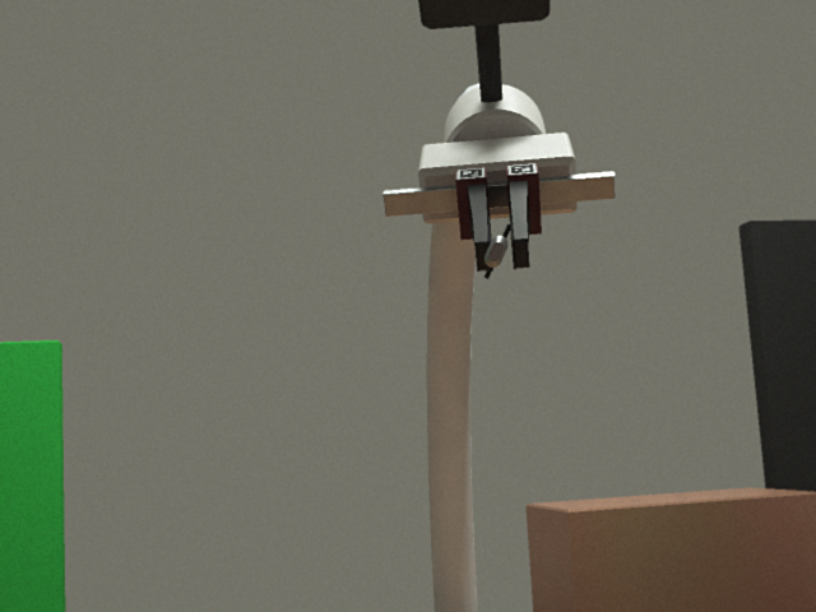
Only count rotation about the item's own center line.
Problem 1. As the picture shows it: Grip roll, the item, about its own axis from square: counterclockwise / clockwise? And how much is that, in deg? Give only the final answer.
Clockwise, 28°
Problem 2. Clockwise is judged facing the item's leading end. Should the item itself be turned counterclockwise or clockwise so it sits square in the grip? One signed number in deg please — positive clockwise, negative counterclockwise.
-28
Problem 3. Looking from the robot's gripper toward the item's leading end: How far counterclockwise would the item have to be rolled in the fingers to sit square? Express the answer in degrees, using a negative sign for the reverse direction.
-28
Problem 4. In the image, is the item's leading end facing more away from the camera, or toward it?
Toward
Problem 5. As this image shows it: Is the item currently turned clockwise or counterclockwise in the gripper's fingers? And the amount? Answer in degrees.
Clockwise, 28°
